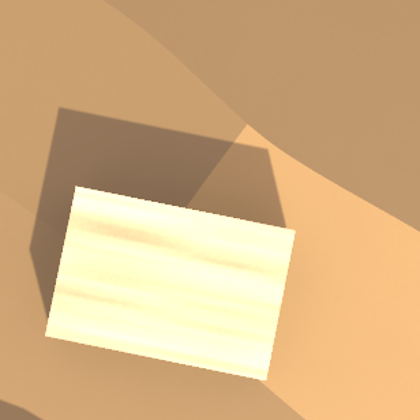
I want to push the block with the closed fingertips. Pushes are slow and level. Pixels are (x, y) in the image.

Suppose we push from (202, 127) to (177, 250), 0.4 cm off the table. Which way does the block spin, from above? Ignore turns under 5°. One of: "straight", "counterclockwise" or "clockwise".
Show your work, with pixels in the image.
In the image, it goes mostly down.
The center of mass is at (170, 284).
The push's line passes through the center of mass.
Pushing down, through the center of mass, slides it with almost no turn.
Answer: straight
